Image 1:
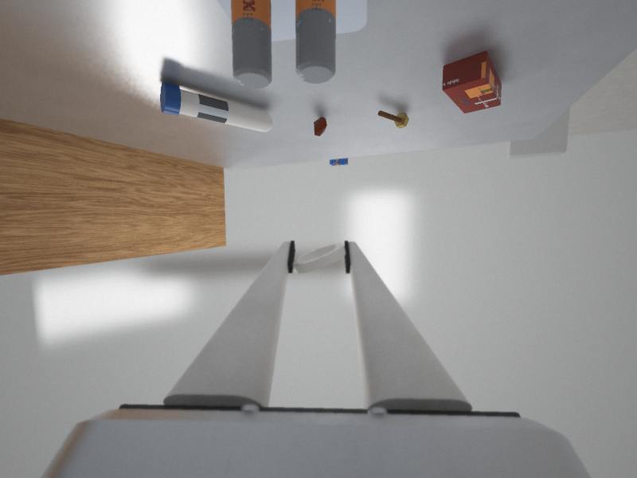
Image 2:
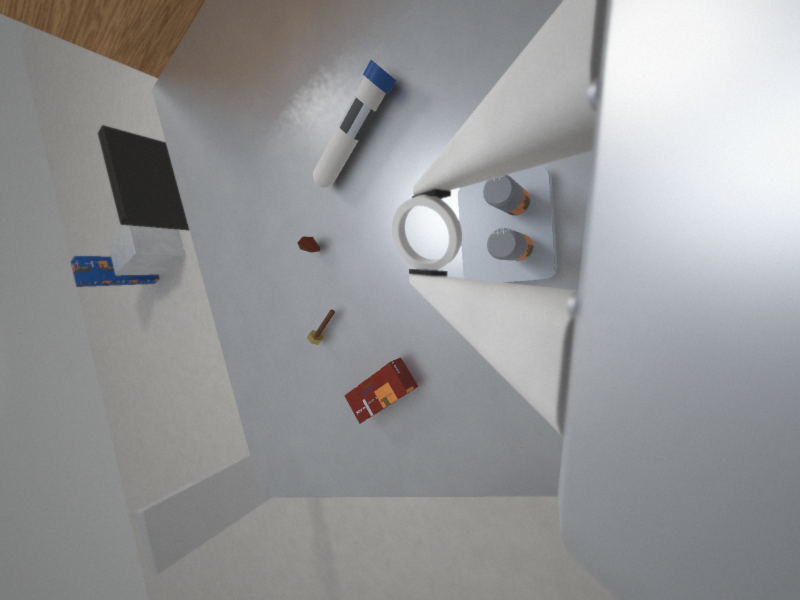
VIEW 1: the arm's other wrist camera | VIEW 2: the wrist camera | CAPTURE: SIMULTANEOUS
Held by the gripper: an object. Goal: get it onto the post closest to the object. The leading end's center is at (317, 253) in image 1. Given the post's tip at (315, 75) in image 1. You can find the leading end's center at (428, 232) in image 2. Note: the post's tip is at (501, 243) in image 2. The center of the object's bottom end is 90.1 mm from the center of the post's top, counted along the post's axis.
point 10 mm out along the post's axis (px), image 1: (315, 96)
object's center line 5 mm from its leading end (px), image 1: (320, 261)
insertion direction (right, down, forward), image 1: [0.00, -1.00, -0.09]
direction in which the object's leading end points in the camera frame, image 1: [-0.35, -0.92, -0.14]
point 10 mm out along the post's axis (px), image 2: (497, 242)
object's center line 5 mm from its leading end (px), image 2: (422, 235)
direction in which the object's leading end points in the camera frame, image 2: [0.57, -0.42, 0.70]
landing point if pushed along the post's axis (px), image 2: (494, 244)
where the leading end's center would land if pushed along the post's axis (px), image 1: (316, 79)
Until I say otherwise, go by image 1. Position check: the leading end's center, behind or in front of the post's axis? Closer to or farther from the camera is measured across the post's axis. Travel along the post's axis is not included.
behind
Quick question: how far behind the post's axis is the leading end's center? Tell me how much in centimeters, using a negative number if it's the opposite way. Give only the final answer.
0.44
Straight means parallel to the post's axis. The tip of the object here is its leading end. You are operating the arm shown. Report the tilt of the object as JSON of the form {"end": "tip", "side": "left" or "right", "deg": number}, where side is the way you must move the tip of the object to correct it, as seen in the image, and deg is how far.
{"end": "tip", "side": "right", "deg": 21}
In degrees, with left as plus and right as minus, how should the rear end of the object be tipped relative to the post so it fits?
+21°
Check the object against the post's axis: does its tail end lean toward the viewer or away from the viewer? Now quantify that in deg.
away, 4 degrees
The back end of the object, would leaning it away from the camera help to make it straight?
No
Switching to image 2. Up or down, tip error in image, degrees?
Up 21°
